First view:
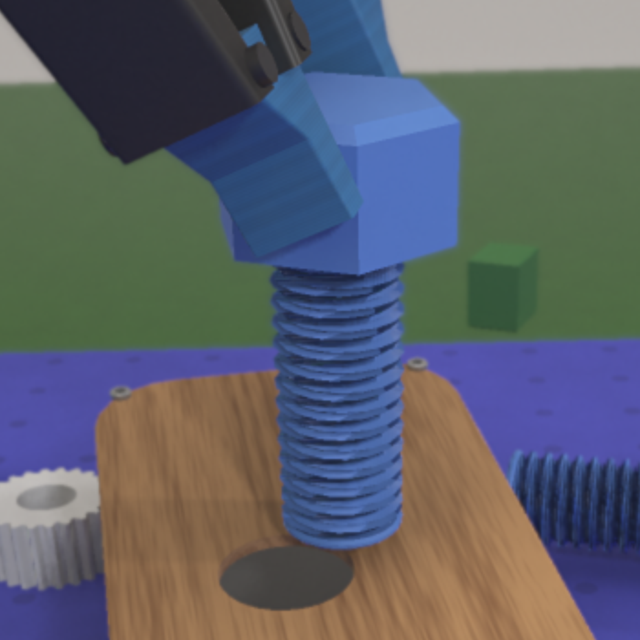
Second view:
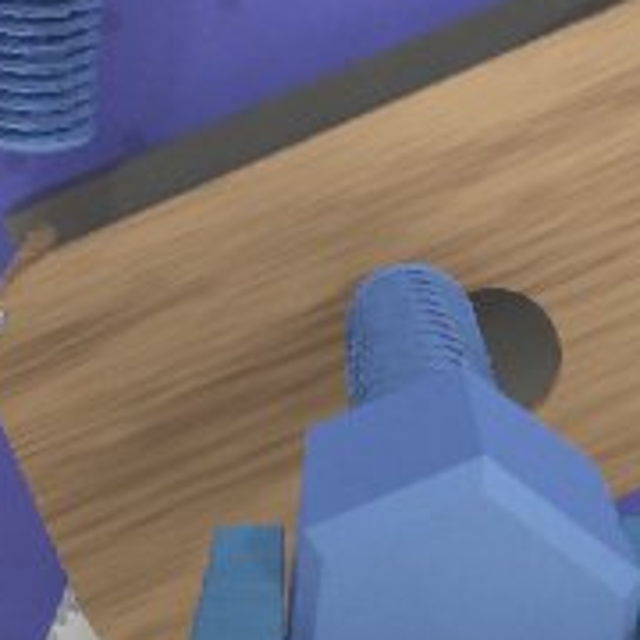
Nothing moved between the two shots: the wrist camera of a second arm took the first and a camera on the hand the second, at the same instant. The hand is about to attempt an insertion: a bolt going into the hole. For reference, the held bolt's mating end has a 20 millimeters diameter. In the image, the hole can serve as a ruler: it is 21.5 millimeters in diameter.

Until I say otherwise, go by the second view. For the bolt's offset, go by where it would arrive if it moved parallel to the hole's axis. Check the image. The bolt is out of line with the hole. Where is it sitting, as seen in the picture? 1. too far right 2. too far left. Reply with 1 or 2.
2
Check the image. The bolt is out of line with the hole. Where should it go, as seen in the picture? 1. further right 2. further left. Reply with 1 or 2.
1
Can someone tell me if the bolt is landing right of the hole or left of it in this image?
It's landing left of it.
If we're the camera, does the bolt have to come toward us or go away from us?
away from us
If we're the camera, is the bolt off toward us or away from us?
toward us
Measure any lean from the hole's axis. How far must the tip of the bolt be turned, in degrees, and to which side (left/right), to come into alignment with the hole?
2 degrees, left
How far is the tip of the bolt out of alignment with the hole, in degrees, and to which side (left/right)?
2 degrees, right
